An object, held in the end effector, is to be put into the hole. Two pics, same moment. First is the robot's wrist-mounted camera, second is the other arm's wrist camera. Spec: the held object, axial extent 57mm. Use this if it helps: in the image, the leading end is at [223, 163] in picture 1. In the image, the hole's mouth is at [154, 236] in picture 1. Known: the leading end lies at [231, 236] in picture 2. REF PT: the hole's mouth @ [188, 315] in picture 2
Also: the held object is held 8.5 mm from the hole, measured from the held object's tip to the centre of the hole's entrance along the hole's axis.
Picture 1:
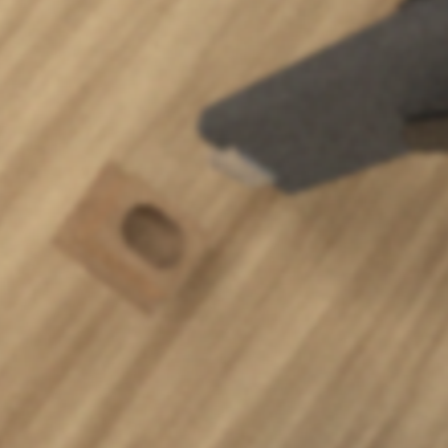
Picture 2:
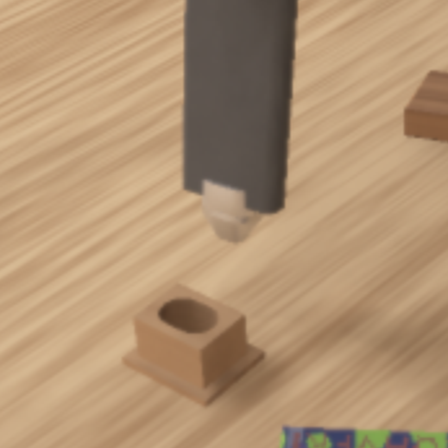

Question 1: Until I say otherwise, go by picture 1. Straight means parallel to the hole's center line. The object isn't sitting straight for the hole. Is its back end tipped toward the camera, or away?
Away

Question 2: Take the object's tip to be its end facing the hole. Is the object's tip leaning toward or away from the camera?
It's leaning toward the camera.

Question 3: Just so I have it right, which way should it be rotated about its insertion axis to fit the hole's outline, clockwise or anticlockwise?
Clockwise

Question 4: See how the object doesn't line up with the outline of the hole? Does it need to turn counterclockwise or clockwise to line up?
clockwise

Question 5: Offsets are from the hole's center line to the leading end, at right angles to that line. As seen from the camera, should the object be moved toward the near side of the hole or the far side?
near

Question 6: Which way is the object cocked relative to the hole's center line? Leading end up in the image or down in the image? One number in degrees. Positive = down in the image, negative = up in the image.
6

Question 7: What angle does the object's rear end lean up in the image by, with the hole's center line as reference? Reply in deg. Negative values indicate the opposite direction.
6

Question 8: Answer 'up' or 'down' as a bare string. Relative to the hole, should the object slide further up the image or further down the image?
down

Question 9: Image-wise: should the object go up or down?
Down

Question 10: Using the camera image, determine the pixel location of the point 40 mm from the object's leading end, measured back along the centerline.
[404, 87]

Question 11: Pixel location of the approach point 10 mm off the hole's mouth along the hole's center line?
[183, 232]

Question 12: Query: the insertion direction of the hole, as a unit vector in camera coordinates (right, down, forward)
[-0.54, 0.01, 0.84]

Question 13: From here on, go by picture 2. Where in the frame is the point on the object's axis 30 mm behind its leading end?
[238, 59]

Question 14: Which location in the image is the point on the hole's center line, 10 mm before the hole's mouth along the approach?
[183, 265]

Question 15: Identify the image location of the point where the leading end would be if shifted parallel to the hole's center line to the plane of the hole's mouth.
[234, 278]

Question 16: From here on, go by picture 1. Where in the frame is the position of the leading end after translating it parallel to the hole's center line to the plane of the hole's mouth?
[197, 168]
